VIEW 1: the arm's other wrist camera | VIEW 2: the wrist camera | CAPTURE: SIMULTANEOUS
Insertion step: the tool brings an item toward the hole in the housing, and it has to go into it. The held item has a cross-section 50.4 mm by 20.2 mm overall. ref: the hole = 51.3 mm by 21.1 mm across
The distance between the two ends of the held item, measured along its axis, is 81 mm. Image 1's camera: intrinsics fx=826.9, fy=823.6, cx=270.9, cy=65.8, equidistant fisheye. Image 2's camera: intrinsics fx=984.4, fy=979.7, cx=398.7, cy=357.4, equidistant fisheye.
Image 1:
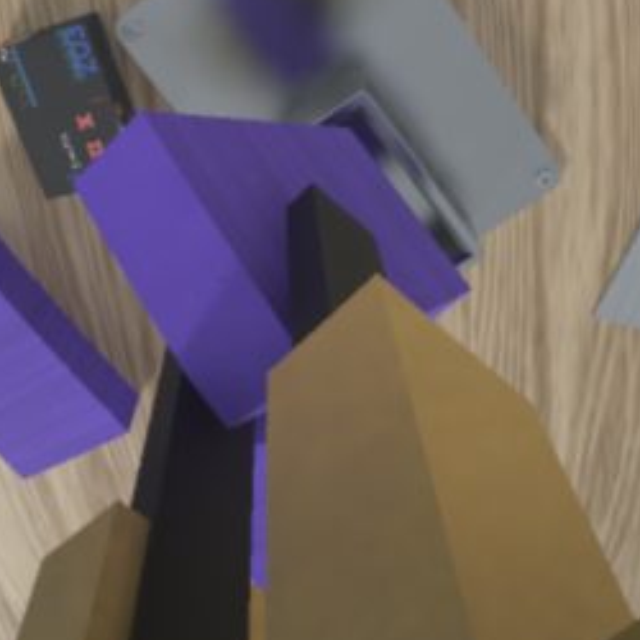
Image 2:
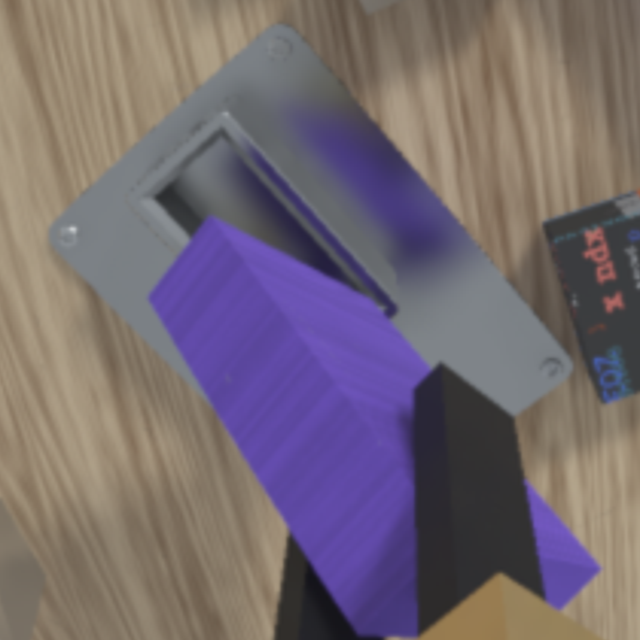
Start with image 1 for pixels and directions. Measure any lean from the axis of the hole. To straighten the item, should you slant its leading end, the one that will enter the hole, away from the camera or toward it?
toward

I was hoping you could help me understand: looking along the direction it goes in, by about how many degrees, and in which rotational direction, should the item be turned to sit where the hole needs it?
9.0° clockwise

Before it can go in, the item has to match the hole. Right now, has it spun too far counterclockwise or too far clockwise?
counterclockwise

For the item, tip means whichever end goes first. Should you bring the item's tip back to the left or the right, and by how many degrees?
The left, 23.1°

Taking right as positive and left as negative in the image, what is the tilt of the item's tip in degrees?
23.1°

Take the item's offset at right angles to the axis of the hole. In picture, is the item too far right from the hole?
No

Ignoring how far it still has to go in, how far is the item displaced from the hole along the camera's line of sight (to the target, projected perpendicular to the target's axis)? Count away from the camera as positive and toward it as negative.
-3 mm
